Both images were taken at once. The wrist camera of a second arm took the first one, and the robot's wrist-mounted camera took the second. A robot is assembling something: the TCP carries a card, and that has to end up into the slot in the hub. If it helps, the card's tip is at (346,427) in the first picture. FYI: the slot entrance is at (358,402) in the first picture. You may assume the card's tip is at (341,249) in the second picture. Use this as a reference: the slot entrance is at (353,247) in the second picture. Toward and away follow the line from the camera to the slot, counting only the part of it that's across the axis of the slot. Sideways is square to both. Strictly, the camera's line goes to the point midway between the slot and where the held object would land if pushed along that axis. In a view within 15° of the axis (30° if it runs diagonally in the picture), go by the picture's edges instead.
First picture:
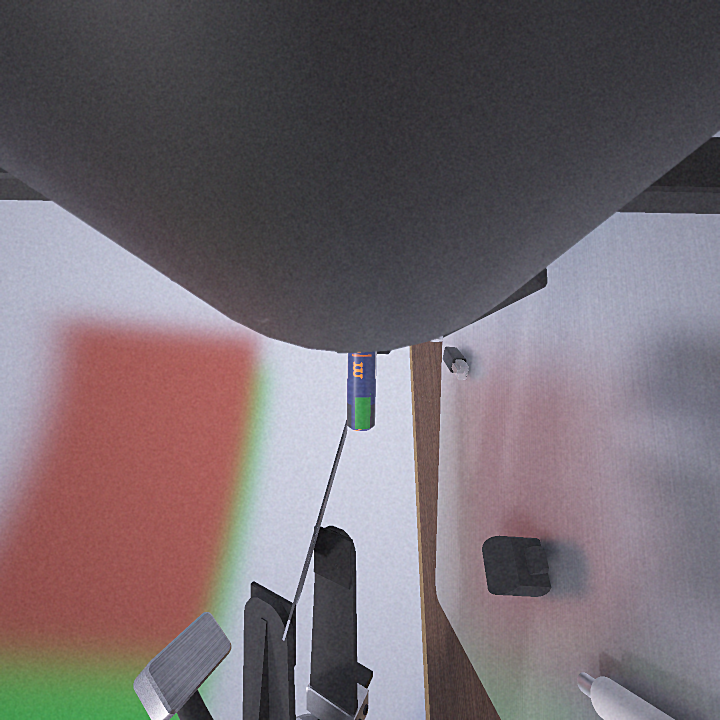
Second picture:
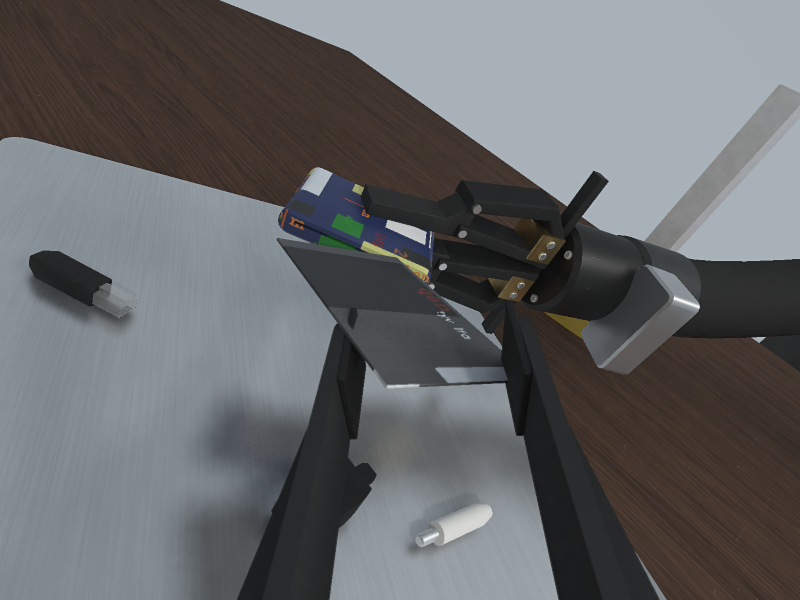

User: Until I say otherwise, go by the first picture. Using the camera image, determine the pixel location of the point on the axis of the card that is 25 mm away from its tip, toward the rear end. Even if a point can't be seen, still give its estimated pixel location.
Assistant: (333,474)
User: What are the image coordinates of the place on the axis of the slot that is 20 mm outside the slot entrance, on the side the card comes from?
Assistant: (358,438)
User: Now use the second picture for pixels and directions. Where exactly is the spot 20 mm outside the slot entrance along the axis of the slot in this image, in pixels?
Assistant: (345,271)
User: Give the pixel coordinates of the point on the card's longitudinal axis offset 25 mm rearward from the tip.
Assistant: (369,278)
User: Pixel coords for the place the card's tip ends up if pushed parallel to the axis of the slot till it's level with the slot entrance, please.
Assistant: (349,231)
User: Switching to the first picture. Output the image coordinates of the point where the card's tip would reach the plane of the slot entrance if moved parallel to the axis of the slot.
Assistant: (346,399)
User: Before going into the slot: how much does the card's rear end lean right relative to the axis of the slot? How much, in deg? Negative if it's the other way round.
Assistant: -15
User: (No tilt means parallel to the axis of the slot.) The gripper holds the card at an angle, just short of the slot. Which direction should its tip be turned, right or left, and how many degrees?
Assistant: Left, 15 degrees
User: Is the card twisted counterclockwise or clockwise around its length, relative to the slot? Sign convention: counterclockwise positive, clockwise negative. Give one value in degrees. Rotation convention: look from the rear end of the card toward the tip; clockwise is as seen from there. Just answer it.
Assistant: 0
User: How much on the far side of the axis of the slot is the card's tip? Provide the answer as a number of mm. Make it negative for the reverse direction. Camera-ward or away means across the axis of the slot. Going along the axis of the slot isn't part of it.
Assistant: +4.9
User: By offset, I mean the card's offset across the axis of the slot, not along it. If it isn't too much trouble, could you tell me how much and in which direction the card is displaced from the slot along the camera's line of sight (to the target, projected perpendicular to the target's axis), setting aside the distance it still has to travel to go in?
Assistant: 4.9 mm away from the camera
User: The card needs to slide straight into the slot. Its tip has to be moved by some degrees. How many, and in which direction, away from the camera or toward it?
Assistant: 31 degrees, toward the camera.
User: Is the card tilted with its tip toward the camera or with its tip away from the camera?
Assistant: It's tilted 31° with its tip away from the camera.
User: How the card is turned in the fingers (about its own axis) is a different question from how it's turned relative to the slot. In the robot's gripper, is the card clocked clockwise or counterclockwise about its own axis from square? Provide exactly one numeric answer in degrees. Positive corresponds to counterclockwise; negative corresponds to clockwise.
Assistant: -28
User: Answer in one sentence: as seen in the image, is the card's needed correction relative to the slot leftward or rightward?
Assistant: Its needed correction is rightward.
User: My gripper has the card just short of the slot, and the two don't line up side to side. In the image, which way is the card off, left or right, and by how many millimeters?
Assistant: Left, 6.3 mm
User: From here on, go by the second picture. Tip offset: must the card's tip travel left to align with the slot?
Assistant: No
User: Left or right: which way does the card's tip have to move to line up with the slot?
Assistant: Right
